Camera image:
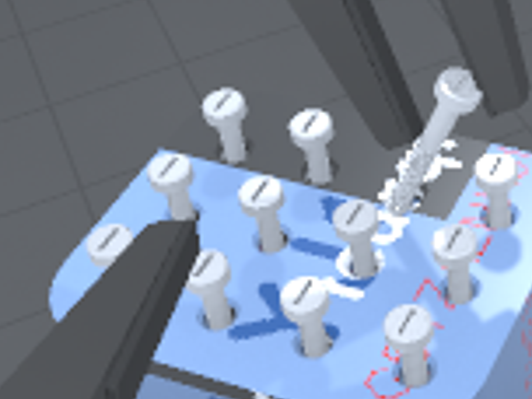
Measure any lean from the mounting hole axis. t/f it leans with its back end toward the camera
true
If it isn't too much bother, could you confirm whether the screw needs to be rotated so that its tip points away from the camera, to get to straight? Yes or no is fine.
No
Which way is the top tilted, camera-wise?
Toward the camera.
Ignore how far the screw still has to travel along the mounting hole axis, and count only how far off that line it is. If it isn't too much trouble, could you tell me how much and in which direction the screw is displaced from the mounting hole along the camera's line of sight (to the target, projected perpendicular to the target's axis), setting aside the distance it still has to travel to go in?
5.0 mm toward the camera
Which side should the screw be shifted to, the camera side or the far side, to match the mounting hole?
The far side, 5.0 mm.
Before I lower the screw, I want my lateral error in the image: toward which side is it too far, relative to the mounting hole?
The left.
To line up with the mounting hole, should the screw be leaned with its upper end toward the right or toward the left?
Its upper end should be leaned toward the left.
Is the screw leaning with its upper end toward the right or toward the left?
Its upper end is leaning toward the right.
